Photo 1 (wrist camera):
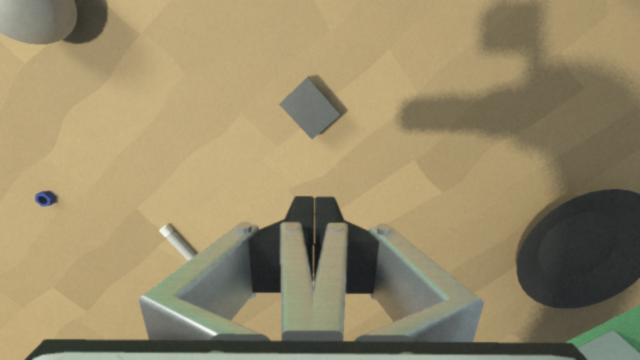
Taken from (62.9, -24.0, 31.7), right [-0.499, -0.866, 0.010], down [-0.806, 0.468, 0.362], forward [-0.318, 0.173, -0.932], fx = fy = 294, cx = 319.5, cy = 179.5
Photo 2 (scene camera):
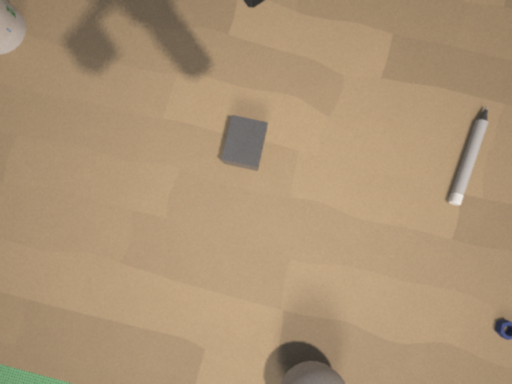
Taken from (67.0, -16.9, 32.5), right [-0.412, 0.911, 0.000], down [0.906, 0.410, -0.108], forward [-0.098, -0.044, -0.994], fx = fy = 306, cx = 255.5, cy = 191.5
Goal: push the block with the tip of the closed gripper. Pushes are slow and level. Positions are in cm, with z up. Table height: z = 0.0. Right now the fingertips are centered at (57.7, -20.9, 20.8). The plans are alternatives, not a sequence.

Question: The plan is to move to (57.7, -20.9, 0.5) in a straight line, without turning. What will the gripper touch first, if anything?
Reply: The block

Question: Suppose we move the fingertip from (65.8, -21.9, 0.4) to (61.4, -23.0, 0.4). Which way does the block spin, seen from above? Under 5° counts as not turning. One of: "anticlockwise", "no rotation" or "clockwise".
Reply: clockwise

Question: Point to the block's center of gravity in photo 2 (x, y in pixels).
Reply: (245, 143)

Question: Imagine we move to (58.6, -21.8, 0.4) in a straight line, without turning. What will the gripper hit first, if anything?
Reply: The block

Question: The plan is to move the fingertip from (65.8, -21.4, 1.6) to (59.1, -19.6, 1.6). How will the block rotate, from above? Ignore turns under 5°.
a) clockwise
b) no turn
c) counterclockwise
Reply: c

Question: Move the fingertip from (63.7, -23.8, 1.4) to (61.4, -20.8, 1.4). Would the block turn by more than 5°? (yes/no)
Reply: yes

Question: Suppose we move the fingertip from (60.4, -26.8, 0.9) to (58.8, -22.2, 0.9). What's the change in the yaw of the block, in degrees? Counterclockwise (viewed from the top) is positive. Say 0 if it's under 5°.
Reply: -40

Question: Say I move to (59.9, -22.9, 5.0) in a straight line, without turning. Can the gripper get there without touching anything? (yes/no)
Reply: yes

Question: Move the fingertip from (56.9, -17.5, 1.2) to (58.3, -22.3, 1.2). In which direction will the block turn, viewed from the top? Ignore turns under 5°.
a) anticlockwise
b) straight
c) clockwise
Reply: a

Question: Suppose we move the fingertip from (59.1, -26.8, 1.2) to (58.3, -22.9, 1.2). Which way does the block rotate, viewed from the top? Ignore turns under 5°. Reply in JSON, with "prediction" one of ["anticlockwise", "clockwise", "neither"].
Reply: {"prediction": "clockwise"}

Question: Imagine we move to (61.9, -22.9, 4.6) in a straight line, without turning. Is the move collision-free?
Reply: Yes.

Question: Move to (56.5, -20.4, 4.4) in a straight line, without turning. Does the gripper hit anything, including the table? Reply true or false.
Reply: false

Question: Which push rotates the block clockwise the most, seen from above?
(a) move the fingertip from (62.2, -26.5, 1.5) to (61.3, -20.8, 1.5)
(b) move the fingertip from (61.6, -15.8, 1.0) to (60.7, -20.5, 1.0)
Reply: (b)

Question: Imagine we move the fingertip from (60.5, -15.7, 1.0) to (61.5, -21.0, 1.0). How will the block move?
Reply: It slides, and turns clockwise by about 50° (seen from above).
